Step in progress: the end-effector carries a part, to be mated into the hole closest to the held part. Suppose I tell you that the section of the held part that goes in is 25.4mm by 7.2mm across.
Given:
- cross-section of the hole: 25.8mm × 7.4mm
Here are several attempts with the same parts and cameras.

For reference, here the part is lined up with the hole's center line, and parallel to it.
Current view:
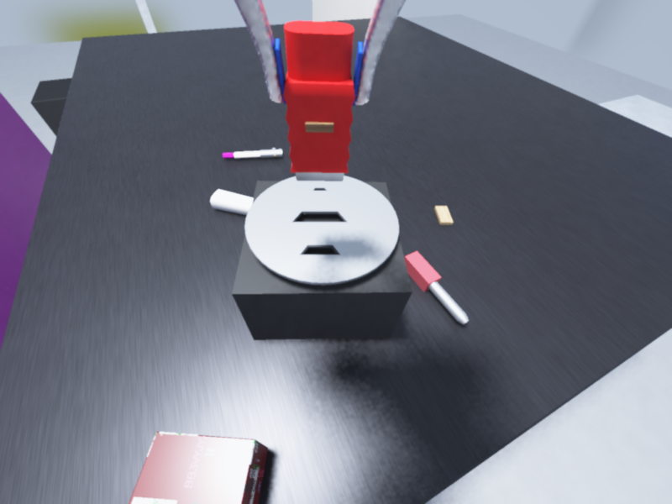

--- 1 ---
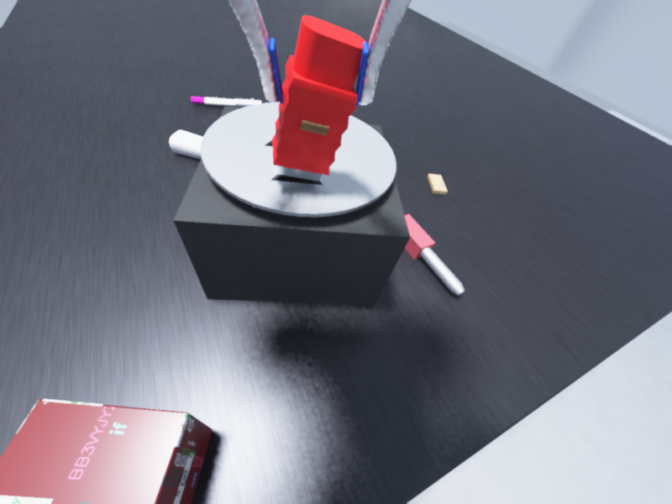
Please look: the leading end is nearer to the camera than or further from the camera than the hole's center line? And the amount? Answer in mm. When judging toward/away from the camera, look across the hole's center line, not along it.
nearer, 2.3 mm

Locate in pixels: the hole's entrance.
(297, 177)

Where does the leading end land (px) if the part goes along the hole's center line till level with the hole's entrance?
(295, 179)
